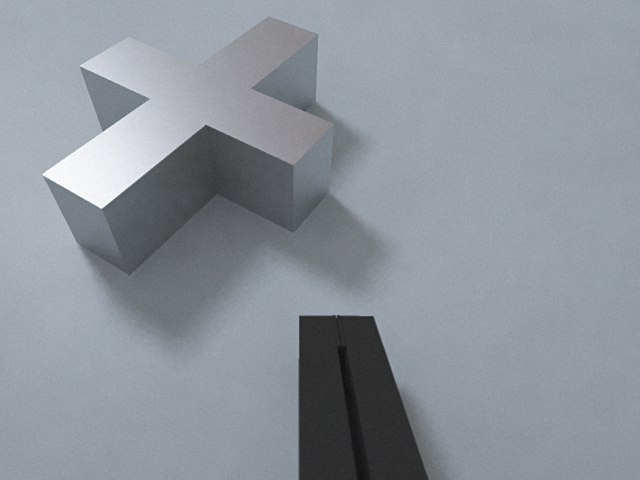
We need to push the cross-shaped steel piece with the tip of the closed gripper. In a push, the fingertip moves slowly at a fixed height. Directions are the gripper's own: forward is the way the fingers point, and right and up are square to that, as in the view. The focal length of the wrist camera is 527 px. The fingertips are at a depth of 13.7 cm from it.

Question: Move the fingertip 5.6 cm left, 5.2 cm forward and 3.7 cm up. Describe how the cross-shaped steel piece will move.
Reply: It slides, and turns clockwise by about 25° (seen from above).

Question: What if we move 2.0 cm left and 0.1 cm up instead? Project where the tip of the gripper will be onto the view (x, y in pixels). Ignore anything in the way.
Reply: (257, 334)

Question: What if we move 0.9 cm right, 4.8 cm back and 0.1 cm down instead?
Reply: (404, 466)
